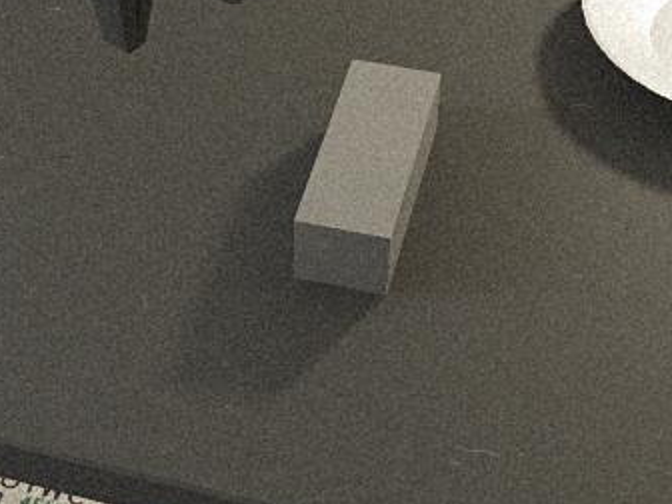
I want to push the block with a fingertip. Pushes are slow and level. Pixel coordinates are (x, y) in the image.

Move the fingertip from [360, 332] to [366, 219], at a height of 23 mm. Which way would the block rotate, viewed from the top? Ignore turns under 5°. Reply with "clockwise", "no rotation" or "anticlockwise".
no rotation
